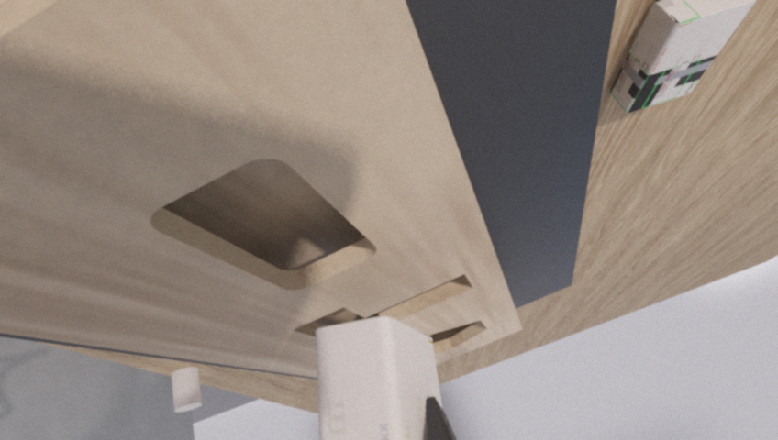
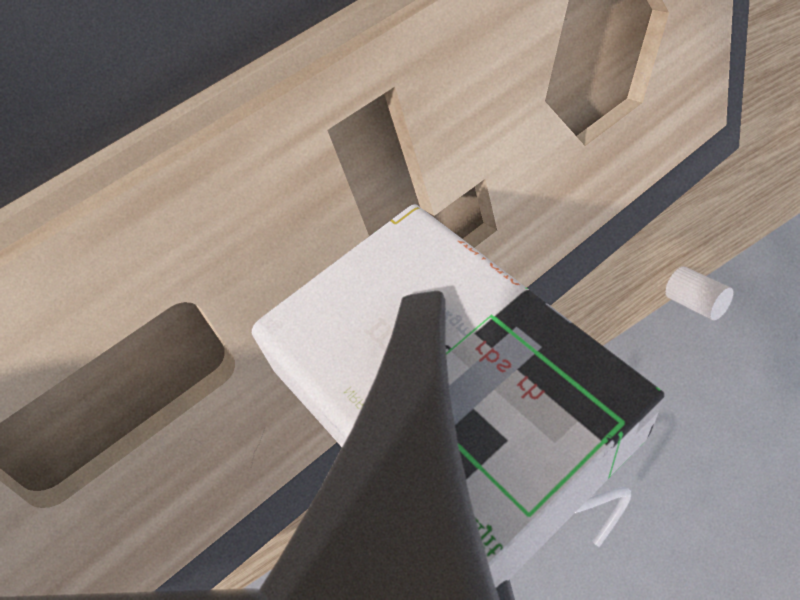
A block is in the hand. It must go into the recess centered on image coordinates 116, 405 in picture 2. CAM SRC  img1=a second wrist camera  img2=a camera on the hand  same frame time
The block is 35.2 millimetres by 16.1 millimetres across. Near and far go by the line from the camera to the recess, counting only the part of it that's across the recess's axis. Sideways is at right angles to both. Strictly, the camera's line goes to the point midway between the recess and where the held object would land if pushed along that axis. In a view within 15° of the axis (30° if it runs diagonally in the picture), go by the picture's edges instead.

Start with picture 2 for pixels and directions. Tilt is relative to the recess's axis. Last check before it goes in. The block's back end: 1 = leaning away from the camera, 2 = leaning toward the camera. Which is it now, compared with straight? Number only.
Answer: 1
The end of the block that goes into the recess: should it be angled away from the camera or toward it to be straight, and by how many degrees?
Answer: Away from the camera, 13°
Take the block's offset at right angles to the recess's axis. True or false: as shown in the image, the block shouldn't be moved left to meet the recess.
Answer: False
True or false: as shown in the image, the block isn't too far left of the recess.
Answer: True
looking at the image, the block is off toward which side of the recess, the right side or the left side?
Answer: the right side
